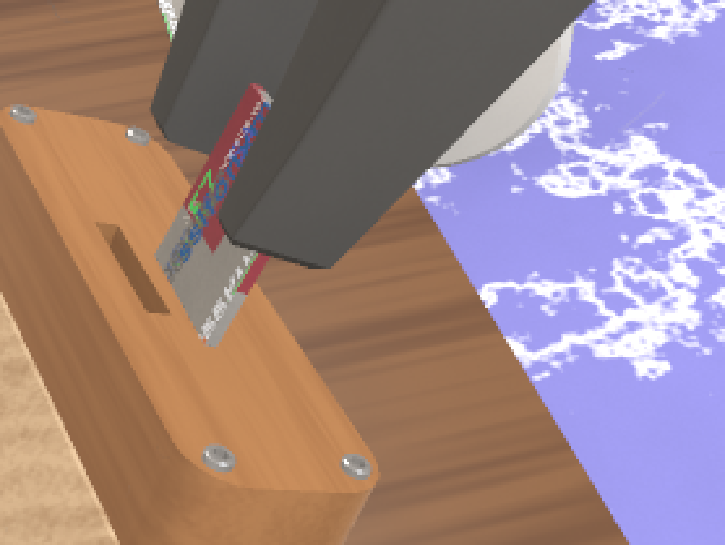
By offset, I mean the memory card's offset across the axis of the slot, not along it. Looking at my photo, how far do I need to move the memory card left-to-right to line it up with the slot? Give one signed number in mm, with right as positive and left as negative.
-9.5 mm
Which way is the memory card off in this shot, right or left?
It's off to the right.
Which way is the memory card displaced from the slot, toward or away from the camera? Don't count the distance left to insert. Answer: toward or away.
toward
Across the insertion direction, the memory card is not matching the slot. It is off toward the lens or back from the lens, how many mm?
Toward the lens, 18.4 mm.
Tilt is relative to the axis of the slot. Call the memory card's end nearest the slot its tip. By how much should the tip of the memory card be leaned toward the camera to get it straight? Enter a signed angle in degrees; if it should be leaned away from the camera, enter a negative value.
-3.6°
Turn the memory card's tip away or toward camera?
away
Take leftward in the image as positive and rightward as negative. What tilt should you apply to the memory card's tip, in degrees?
-5.7°
